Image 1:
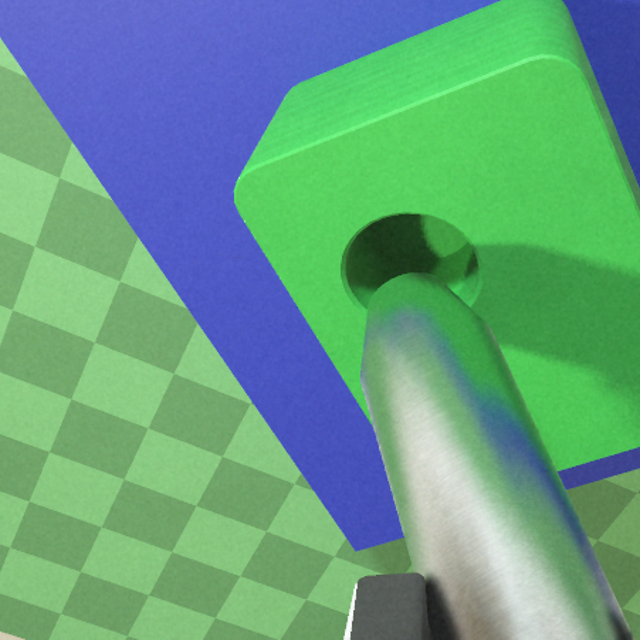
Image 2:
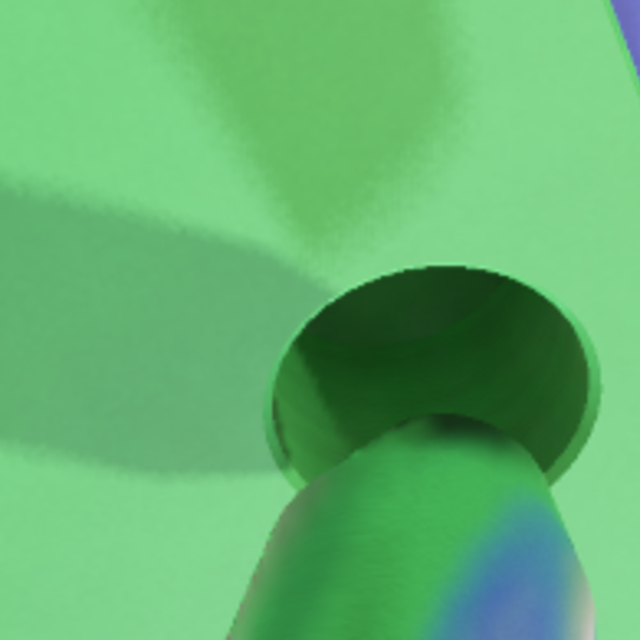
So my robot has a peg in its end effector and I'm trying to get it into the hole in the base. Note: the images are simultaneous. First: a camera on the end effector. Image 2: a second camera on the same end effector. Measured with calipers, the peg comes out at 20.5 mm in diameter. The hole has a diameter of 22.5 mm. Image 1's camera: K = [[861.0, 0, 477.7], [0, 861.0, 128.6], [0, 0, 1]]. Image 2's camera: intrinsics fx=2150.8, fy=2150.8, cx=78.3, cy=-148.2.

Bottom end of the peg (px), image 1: (407, 303)
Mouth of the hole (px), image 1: (411, 274)
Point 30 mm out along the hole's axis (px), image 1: (392, 400)
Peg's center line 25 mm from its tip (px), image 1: (455, 433)
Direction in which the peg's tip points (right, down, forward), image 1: [-0.32, -0.54, 0.77]
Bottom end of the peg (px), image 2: (454, 502)
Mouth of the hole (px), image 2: (432, 403)
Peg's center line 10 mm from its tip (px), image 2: (430, 585)
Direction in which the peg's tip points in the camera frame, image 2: [0.31, -0.24, 0.92]
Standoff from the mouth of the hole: 9.1 mm
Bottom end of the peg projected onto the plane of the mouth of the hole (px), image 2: (429, 412)
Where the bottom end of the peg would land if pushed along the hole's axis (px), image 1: (412, 270)
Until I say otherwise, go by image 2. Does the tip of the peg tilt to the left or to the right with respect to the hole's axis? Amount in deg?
16° right
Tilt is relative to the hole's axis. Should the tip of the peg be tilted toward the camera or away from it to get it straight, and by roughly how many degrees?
Toward the camera, 15°
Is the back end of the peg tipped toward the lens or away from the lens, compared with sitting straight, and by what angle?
Toward the lens, 15°
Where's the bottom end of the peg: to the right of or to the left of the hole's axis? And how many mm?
0.4 mm left
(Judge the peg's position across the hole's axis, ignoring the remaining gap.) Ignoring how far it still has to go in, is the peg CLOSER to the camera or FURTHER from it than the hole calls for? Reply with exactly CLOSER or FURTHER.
FURTHER
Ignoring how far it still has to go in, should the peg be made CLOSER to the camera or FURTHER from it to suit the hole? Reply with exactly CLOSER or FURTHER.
CLOSER
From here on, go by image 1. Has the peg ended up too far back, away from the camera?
No
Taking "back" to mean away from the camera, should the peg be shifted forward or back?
back
